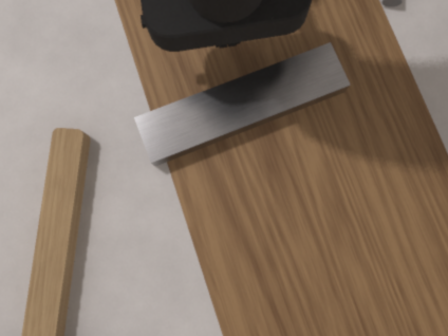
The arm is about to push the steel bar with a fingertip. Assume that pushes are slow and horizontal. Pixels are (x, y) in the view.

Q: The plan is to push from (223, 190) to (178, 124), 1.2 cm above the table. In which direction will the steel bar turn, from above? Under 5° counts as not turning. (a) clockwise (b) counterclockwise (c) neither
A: a

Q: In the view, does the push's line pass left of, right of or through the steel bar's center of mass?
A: Left of it

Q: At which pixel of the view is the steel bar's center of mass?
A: (242, 104)
